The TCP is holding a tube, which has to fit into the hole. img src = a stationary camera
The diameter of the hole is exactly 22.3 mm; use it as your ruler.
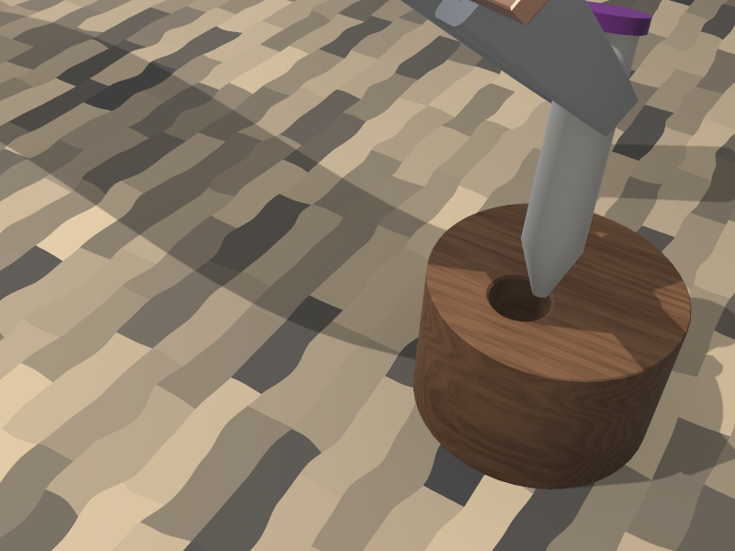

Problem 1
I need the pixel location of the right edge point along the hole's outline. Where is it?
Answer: (551, 304)
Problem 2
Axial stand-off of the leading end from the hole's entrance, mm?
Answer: 1.0 mm
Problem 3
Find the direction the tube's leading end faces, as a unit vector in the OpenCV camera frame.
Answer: [-0.13, 0.89, 0.43]
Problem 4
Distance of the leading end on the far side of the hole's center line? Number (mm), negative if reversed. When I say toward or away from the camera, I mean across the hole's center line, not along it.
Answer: 3.0
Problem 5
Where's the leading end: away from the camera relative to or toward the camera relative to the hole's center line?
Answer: away
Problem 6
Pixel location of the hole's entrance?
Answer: (520, 297)
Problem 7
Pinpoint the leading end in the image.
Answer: (539, 294)
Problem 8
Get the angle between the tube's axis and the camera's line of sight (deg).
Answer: 66
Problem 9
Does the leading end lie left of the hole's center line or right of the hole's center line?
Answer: right
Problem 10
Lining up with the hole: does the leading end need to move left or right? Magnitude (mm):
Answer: 6.3 mm left
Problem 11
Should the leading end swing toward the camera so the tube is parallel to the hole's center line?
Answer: no
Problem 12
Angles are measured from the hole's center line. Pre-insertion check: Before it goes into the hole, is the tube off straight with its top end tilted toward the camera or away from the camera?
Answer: Its top end is tilted 17° away from the camera.
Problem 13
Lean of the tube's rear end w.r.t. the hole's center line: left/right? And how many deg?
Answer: 0°
